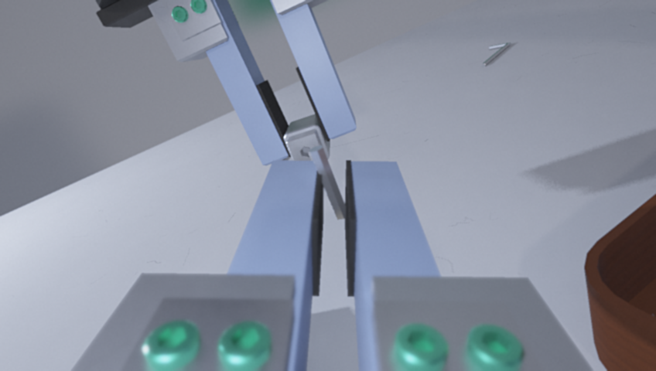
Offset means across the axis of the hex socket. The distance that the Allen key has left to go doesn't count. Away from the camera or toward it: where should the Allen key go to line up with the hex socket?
Away from it
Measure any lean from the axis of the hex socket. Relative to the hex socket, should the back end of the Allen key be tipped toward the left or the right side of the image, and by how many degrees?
Toward the left side, 10 degrees
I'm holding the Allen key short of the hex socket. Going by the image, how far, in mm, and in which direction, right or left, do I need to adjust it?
2.8 mm, left
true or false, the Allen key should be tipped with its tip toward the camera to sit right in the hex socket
true
